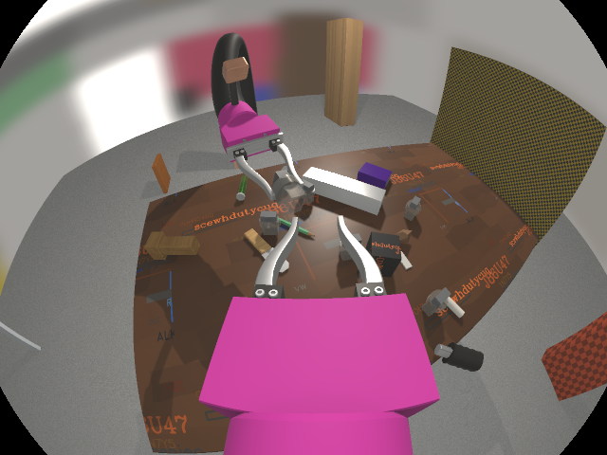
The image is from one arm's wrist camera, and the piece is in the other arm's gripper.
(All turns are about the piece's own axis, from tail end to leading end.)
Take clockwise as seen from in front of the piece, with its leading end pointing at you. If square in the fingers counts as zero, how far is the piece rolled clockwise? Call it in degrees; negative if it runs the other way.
10

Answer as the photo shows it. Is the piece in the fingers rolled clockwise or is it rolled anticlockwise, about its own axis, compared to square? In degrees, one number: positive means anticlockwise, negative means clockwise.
-10
